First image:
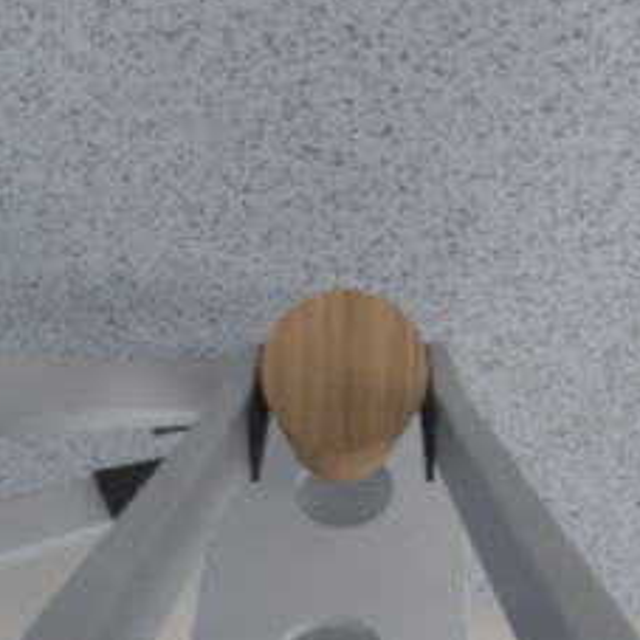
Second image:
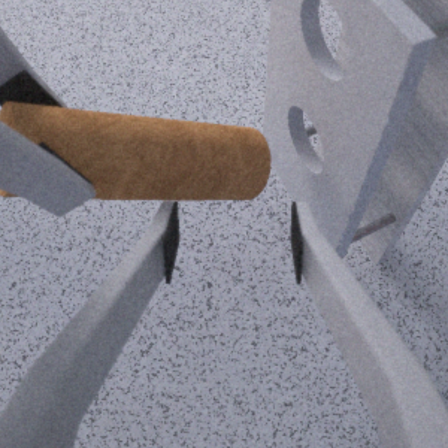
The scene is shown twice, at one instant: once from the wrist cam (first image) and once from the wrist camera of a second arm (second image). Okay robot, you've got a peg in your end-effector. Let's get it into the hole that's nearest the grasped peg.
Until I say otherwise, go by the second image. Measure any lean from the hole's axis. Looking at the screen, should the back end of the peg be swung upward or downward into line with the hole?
downward
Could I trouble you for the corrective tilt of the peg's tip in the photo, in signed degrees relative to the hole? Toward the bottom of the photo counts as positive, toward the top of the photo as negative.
-18.3°
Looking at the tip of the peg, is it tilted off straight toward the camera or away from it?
Away
